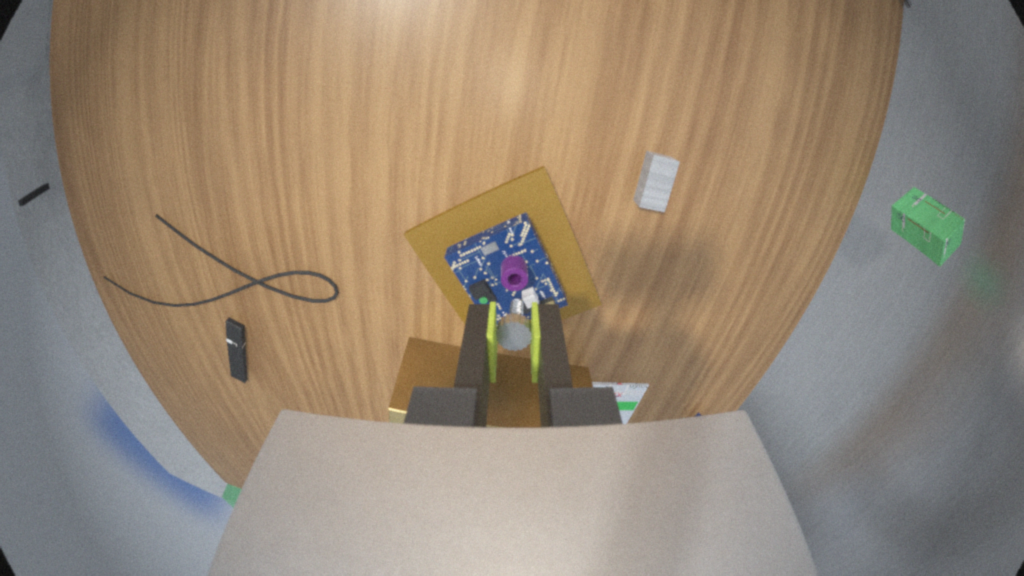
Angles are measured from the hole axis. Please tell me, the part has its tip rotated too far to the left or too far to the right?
Too far to the right.
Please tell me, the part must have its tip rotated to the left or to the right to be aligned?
To the left.
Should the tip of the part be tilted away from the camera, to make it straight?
No
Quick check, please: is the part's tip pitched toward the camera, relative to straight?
No
